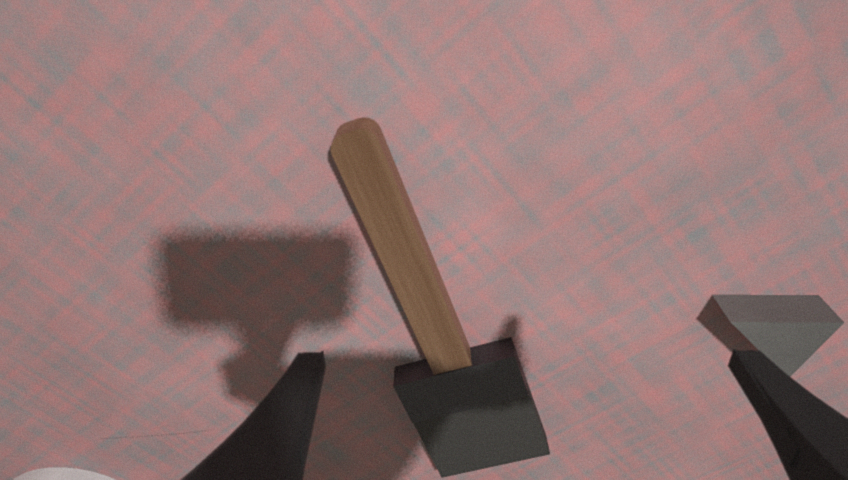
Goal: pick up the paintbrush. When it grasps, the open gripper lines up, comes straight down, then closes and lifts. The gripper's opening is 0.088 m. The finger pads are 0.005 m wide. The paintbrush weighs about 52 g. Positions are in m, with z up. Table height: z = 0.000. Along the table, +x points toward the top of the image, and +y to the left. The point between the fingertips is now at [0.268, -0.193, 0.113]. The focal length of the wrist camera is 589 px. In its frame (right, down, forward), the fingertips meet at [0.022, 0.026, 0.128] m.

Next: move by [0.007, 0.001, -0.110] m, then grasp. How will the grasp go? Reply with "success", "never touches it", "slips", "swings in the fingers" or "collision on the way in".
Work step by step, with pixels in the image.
Open fingertips: [364, 137] and [602, 135]
Their height above the table: 0.003 m
Way in: a finger hits the paintbrush at [362, 152].
Answer: collision on the way in

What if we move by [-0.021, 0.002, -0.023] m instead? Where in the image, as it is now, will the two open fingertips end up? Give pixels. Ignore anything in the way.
[335, 357] and [663, 356]

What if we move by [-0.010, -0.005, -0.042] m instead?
[368, 283] and [674, 281]

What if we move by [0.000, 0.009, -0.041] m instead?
[314, 255] and [632, 253]
